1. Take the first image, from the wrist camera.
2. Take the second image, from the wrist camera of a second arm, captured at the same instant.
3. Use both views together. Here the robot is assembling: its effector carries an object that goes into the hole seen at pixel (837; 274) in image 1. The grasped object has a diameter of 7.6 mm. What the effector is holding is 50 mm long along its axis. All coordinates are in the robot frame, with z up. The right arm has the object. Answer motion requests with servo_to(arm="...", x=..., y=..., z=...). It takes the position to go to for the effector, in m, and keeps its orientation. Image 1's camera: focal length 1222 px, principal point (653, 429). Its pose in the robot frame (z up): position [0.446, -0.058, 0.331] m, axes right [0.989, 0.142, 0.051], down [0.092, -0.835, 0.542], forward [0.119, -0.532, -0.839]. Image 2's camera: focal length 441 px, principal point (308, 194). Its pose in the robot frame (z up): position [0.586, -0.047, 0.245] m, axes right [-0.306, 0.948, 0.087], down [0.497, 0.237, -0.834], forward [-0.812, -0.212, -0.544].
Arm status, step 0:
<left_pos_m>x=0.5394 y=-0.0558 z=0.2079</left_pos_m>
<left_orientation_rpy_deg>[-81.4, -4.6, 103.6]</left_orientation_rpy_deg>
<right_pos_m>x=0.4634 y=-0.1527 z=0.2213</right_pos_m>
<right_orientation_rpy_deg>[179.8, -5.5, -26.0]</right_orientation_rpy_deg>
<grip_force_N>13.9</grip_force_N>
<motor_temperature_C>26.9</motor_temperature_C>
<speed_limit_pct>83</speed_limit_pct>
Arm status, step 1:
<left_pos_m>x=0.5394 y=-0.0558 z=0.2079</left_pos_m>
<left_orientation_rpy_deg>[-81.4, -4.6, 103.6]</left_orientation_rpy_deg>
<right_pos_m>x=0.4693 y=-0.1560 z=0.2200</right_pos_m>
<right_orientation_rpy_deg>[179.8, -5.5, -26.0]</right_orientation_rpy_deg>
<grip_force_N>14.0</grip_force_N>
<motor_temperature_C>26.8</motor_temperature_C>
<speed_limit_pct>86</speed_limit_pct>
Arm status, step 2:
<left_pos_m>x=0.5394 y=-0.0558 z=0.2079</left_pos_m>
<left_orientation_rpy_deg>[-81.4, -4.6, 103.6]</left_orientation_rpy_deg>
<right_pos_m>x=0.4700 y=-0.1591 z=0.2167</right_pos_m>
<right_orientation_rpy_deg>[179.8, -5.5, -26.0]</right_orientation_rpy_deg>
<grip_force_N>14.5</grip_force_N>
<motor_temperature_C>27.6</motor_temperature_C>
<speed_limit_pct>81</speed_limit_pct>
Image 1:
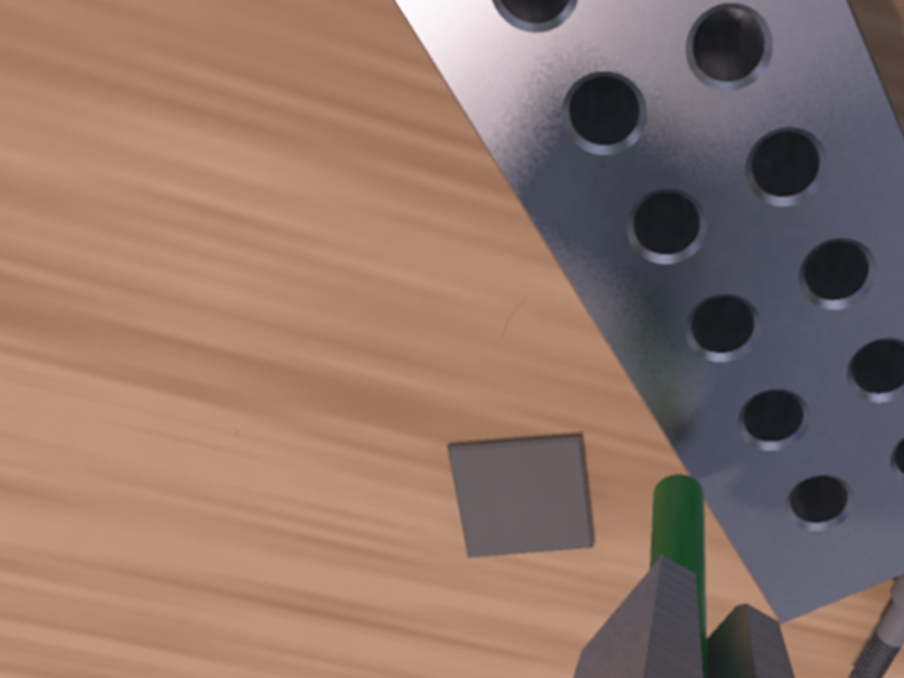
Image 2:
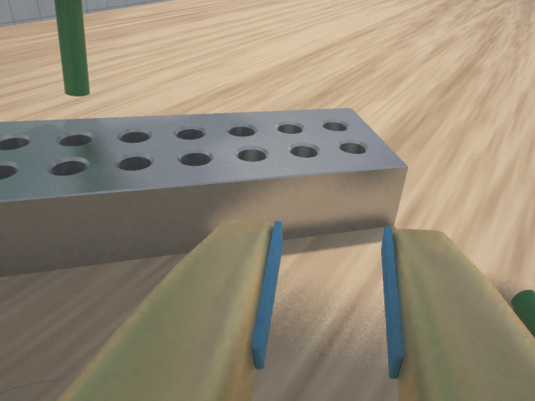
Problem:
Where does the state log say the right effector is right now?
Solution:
x=0.4700 y=-0.1591 z=0.2167
